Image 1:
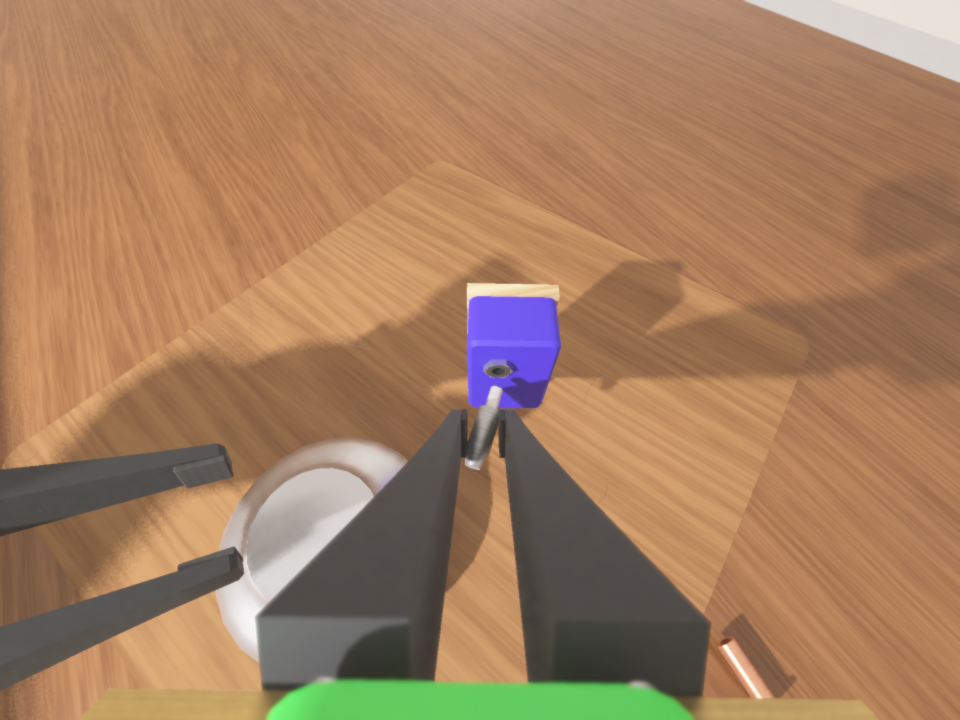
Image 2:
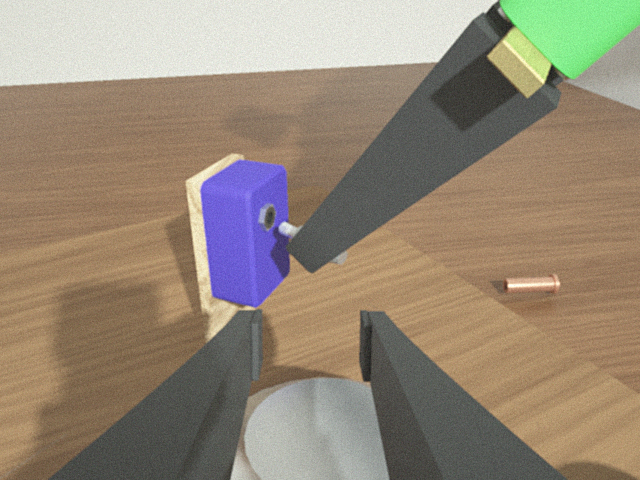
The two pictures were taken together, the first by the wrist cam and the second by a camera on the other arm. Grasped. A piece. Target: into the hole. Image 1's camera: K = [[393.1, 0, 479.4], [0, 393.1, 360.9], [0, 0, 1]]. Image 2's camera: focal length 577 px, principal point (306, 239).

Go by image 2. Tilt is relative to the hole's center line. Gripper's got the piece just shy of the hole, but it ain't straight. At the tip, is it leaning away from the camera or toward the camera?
Away
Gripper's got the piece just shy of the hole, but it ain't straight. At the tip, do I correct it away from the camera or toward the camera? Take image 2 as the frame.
Toward
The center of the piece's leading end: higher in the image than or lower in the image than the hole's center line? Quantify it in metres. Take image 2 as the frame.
lower, 0.0033 m
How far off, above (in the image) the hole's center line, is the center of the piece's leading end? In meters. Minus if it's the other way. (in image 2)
-0.0033
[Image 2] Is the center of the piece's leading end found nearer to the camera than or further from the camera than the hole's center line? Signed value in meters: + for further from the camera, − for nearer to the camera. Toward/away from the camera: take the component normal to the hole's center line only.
0.0015
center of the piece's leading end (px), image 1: (497, 387)
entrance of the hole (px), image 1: (498, 371)
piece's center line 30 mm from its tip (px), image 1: (476, 453)
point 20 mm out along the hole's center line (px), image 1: (498, 413)
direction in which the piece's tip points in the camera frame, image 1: [0.30, -0.86, 0.41]
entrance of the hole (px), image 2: (269, 217)
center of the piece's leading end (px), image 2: (281, 227)
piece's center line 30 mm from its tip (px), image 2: (332, 252)
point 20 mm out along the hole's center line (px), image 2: (309, 224)
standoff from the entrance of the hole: 0.0060 m
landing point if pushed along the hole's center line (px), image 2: (270, 224)
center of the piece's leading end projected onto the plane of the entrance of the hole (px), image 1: (497, 375)
